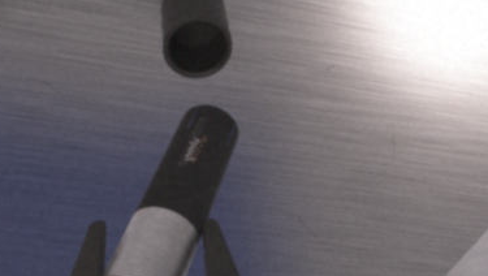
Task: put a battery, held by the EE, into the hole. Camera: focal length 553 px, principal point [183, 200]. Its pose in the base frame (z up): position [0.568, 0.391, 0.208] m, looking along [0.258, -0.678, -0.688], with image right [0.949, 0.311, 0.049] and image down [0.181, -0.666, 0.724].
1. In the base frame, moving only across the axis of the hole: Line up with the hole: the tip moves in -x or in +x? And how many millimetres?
1 mm -x
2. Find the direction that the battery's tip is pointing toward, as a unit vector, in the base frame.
[0.33, 0.12, -0.94]
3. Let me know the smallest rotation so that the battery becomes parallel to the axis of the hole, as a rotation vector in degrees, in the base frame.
[-7, 19, 0]
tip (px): [210, 128]
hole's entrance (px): [197, 49]
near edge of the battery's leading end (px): [207, 104]
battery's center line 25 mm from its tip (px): [185, 183]
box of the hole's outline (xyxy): [168, 23, 226, 74]
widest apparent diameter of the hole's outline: 58 px
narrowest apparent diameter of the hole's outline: 51 px
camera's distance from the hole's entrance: 20.9 cm
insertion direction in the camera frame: [-0.05, -0.72, 0.69]
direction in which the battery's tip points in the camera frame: [0.30, -0.70, 0.65]
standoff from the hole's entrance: 45 mm
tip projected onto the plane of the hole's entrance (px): [200, 49]
